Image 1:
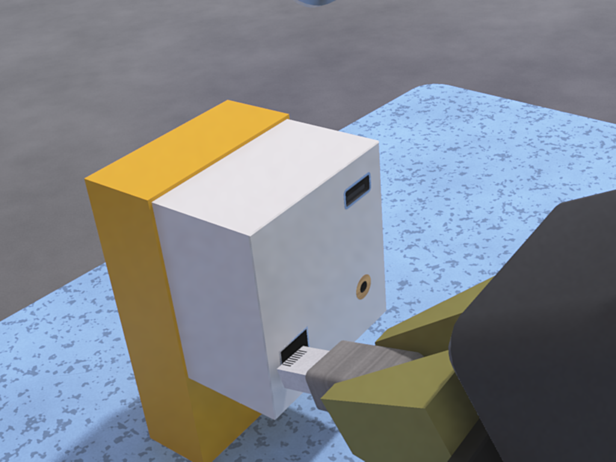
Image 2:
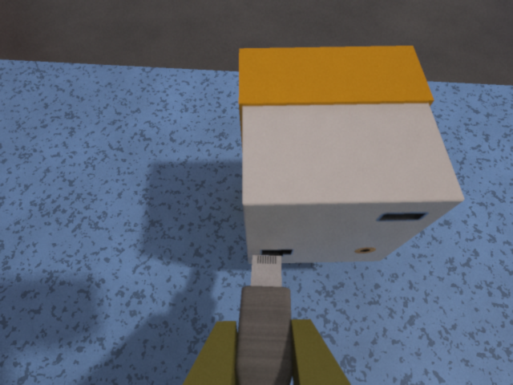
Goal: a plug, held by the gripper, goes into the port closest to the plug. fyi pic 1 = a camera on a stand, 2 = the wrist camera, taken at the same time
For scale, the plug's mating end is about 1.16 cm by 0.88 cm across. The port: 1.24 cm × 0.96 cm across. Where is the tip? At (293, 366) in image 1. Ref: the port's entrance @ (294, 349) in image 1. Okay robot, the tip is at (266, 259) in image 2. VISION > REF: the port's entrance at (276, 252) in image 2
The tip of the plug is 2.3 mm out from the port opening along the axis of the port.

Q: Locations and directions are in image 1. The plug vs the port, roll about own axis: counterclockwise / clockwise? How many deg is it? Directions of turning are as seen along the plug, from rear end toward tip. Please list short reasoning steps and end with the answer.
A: Across its tip, its midline runs from (288, 354) to (298, 379)
Matched to the port, that would run from (288, 353) to (298, 379)
So it's rolled about 1° counterclockwise
So: Counterclockwise, 1°

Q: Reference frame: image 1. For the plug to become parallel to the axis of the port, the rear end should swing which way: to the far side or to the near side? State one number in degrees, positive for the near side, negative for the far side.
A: -16
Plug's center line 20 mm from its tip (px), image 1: (343, 377)
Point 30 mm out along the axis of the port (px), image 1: (381, 386)
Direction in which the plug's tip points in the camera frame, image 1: [-0.69, -0.02, 0.72]
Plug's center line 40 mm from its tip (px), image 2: (263, 367)
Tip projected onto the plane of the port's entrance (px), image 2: (266, 254)
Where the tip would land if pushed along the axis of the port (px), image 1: (287, 363)

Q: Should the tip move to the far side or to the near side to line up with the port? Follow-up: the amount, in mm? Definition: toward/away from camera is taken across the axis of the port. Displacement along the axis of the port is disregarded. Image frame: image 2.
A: Near side, 2.1 mm

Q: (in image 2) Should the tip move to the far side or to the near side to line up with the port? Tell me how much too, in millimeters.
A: Near side, 2.1 mm

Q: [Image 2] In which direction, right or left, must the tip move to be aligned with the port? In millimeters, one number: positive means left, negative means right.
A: -4.2
